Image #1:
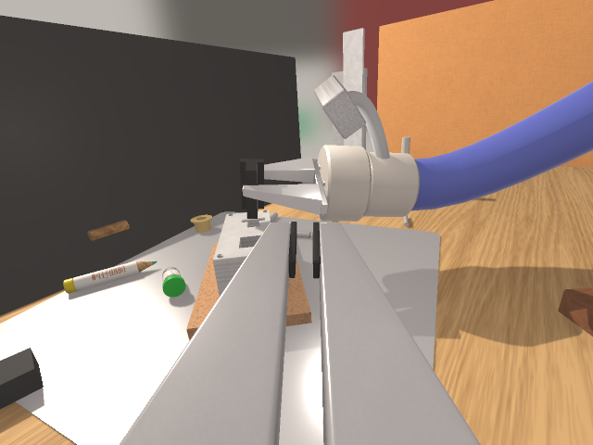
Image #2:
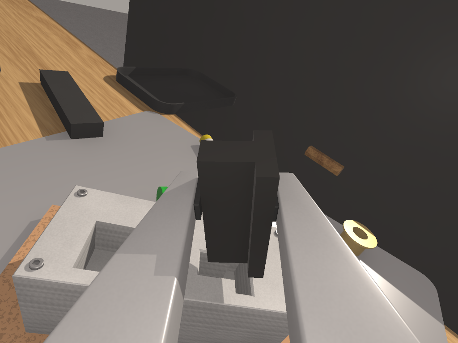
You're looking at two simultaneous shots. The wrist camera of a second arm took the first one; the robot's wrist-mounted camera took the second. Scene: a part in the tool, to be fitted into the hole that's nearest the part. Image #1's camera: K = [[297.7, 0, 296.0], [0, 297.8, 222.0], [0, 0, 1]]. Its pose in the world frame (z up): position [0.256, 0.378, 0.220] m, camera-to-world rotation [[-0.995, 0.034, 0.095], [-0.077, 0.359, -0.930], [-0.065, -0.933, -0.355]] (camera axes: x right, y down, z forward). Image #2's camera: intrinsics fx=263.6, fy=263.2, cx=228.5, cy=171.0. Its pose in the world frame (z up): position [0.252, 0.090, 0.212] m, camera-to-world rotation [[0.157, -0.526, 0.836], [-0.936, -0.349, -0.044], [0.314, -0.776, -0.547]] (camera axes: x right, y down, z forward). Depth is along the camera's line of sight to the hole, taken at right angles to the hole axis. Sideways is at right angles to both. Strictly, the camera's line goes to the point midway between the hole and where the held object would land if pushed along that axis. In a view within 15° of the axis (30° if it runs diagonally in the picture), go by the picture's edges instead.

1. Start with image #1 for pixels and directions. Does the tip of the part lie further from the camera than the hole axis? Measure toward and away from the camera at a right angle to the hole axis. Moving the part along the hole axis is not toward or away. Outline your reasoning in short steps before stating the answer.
Image #1: tip at (252, 212), hole at (253, 222)
Image #2: tip at (235, 251), hole at (225, 265)
Let g be the gap along the axis, d the offset away from image #1's camera, and s the offset to the right in image #1
s ≈ 0.5 mm
In image #1 it looks 11.7 mm out along the axis: 0.94 g + 0.34 d = 11.7
In image #2 it looks 1.0 mm across the axis (right is positive): 0.88 d + 0.47 s = 1.0
Solving: g = 12.1 mm, d = 0.9 mm
So: yes

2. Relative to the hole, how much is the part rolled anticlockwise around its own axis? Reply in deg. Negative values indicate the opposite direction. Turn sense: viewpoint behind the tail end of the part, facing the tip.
-3

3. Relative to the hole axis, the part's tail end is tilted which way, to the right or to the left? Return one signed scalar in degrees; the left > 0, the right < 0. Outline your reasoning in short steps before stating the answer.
Tip at (252, 212)
50 mm back along its center line: (251, 172)
If it were straight, that would be at (247, 167)
The difference has a component of 3.9 px to the right
At about 0.98 px/mm, that's 3.9 / 0.98 = 4.0 mm
Its tail end leans asin(4.0 / 50) = 5° that way, so its tip points to the left
So: -5

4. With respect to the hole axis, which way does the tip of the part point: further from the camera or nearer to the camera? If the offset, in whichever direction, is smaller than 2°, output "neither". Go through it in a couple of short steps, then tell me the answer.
If it were straight, the part would be seen about 72° from end-on
It's seen about 53° from end-on
Its tail end leans 72 - 53 = 19° nearer to the camera, so its tip points further from the camera
So: further
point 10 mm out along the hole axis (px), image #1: (252, 214)
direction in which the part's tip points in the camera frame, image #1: [-0.07, 0.78, 0.62]
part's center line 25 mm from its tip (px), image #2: (235, 217)
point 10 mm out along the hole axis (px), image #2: (231, 253)
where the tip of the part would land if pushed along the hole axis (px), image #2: (227, 266)
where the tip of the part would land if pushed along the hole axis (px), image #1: (254, 222)

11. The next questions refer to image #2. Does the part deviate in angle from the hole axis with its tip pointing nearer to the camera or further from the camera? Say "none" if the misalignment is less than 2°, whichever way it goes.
further

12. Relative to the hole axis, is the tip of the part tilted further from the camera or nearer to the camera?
further
